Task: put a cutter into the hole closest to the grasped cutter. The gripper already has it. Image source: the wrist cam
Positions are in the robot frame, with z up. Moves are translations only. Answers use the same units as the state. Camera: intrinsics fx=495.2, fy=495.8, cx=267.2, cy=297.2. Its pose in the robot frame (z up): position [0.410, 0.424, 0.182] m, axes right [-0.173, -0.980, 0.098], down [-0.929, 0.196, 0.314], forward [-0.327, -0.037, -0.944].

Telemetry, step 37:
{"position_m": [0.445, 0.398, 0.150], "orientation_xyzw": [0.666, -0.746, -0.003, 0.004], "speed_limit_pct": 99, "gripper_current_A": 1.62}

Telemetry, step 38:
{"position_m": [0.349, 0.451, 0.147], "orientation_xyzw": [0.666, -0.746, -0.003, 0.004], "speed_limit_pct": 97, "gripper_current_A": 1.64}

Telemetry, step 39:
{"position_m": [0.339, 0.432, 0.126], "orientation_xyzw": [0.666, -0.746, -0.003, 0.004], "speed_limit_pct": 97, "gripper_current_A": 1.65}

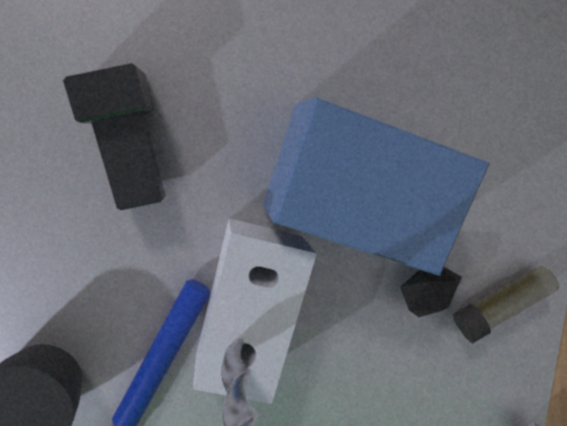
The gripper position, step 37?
[0.445, 0.398, 0.150]
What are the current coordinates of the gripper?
[0.339, 0.432, 0.126]
